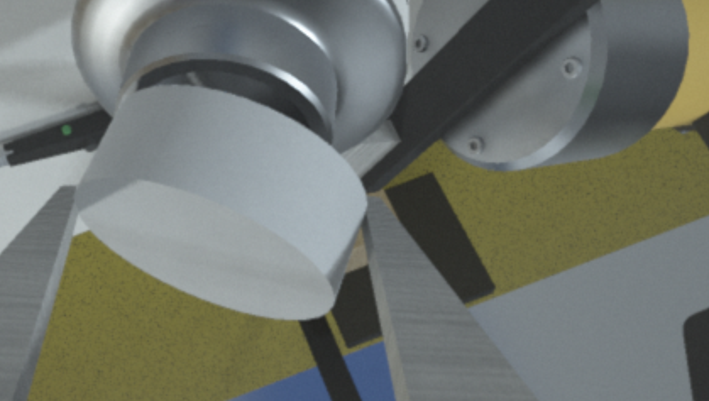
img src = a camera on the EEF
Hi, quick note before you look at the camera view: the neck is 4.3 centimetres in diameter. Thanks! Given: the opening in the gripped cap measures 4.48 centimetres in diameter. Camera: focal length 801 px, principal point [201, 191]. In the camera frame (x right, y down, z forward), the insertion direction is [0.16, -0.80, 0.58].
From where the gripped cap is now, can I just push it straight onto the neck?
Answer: No. Swing the gripped cap's tail end 12° to the right and 11° nearer to the camera, pivoting on its leading end. Move the gripped cap 4 mm to the left and 3 mm further from the camera. Then push it straight on.

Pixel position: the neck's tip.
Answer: [221, 135]

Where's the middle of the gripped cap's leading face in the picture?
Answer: [238, 167]

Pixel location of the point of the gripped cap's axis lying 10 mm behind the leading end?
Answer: [218, 213]

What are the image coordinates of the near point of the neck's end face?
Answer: [233, 61]

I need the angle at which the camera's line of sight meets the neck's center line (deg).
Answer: 51°

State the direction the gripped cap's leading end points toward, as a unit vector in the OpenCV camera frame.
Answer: [0.38, -0.84, 0.40]

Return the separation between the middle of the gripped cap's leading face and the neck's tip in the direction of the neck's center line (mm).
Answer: 9 mm

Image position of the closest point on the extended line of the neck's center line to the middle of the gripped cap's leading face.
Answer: [214, 172]

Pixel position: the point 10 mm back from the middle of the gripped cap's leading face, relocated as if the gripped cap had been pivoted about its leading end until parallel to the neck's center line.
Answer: [230, 211]

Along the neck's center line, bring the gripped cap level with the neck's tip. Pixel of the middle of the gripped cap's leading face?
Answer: [244, 130]
